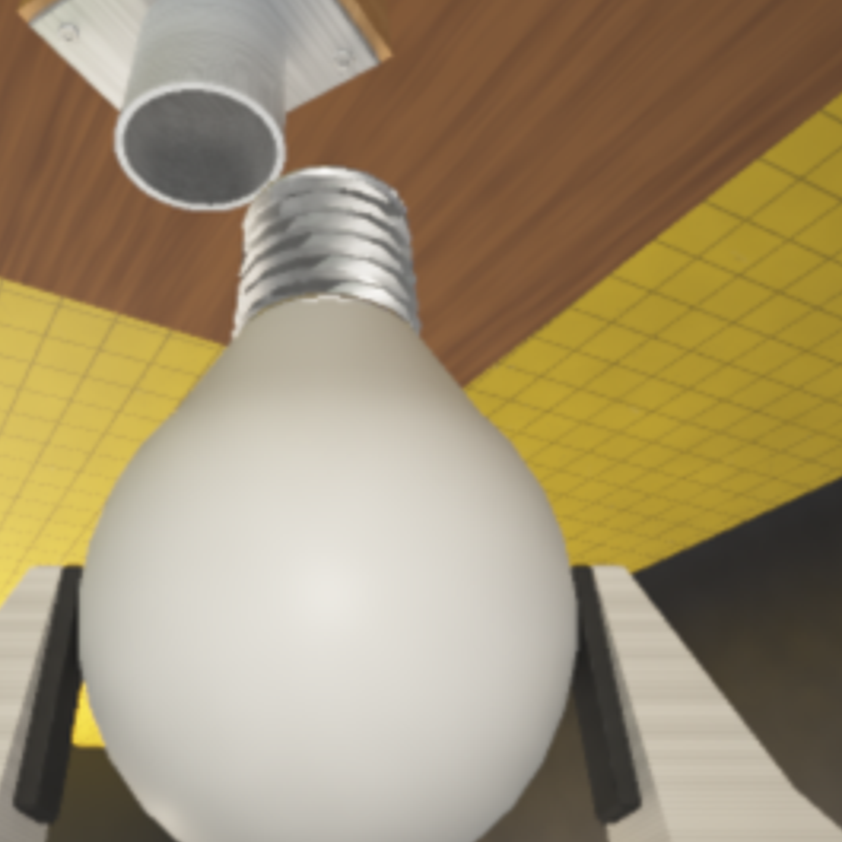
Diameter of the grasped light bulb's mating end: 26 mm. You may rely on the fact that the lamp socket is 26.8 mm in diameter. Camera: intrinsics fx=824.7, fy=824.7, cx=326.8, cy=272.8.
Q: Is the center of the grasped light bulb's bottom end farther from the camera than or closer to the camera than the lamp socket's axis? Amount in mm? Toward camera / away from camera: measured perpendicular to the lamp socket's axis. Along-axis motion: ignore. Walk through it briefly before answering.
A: Leading end at (327, 223), lamp socket at (200, 151)
Gap along the axis ≈ 20.4 mm
Pushed straight in, it lands at (325, 137)
Its miss has a component of 22.2 px closer to the camera
Scale that way ≈ 4.41 px/mm
Offset = 22.2 / 4.41 = 5.0 mm
Answer: closer, 5.0 mm
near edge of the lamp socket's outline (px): (199, 89)
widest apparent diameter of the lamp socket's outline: 156 px
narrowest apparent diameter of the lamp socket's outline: 115 px
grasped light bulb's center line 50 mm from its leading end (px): (327, 530)
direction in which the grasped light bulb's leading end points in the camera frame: [0.00, -0.75, 0.66]
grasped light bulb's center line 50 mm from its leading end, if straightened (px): (334, 533)
